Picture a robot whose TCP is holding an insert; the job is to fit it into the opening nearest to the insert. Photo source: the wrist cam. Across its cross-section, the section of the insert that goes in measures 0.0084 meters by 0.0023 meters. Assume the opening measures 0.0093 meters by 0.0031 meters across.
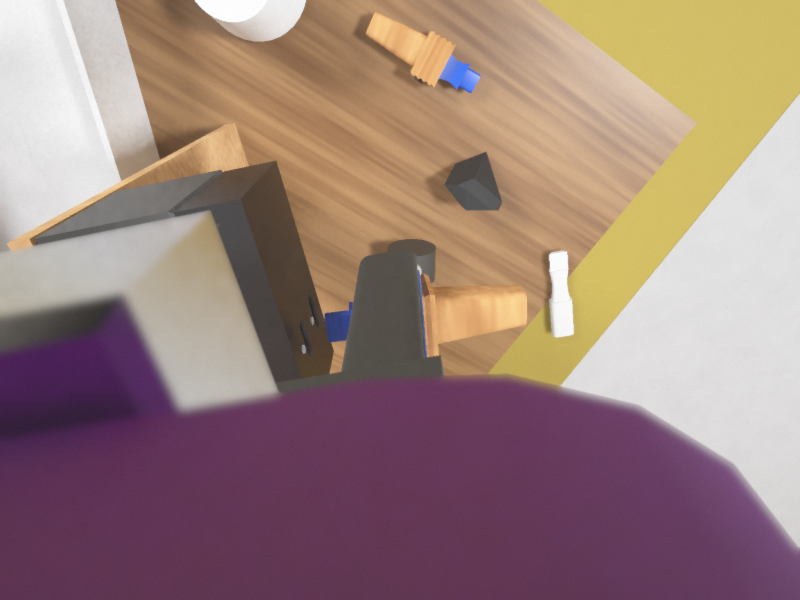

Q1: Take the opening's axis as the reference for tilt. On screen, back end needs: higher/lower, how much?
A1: Higher, 3.4°

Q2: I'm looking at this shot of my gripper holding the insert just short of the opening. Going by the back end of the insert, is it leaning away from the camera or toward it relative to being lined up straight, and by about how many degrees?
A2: Away from the camera, 7.1°

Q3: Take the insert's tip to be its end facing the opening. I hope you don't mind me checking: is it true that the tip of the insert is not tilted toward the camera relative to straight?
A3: No

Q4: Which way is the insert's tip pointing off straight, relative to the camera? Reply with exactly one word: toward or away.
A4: toward

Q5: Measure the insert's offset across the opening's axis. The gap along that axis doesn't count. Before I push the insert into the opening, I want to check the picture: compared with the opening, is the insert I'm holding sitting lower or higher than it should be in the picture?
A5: higher

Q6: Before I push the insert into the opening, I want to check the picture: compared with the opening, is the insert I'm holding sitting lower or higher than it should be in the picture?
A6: higher

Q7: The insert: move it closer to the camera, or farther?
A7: Closer

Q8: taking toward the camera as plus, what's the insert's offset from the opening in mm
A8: -2.5 mm
